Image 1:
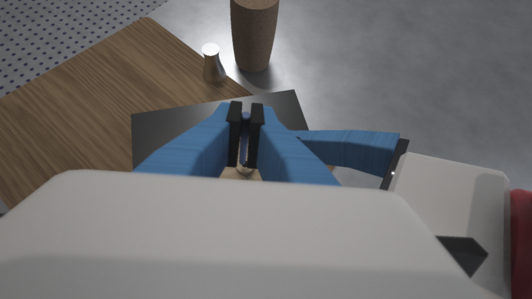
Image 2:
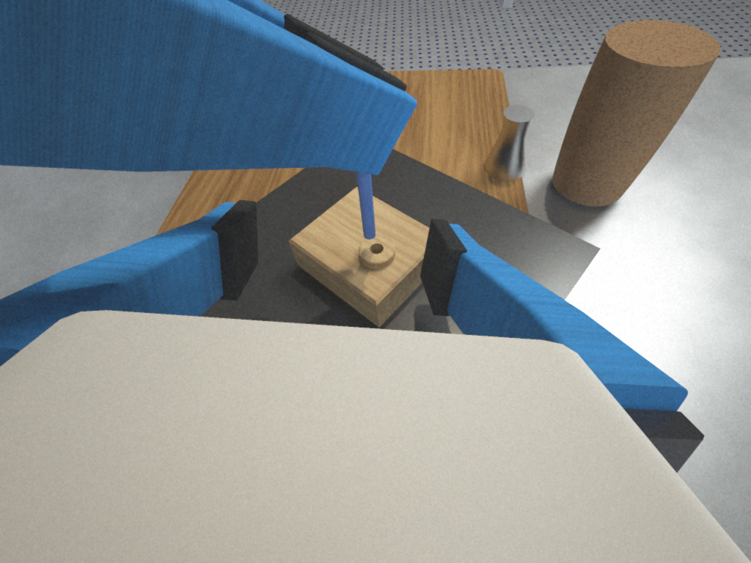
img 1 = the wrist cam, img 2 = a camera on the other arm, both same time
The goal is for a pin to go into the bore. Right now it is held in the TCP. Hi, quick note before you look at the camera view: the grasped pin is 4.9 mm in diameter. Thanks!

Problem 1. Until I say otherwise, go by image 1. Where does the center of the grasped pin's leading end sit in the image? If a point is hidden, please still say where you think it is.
(242, 162)
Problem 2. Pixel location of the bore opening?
(245, 163)
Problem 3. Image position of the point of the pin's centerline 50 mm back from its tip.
(244, 129)
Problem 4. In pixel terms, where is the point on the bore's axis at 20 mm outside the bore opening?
(245, 153)
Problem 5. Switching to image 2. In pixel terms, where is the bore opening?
(376, 248)
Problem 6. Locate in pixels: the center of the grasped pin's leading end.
(369, 235)
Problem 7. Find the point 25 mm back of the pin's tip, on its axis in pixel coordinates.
(365, 189)
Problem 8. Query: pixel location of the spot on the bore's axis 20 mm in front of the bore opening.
(373, 214)
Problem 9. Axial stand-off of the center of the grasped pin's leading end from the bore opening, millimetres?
7 mm
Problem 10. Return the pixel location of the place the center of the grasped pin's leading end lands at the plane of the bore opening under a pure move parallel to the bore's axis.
(371, 246)
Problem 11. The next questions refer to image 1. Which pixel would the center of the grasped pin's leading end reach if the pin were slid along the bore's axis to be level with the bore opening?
(242, 165)
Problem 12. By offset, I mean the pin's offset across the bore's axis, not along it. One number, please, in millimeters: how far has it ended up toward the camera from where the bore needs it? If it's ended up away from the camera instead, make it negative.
+1 mm
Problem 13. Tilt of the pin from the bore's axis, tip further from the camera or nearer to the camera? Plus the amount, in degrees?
0 deg
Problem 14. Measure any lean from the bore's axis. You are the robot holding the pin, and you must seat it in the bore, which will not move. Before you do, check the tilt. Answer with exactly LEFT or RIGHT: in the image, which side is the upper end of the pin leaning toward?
RIGHT
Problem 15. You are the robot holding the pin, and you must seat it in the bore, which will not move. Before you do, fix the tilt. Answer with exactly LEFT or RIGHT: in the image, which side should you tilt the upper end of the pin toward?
LEFT
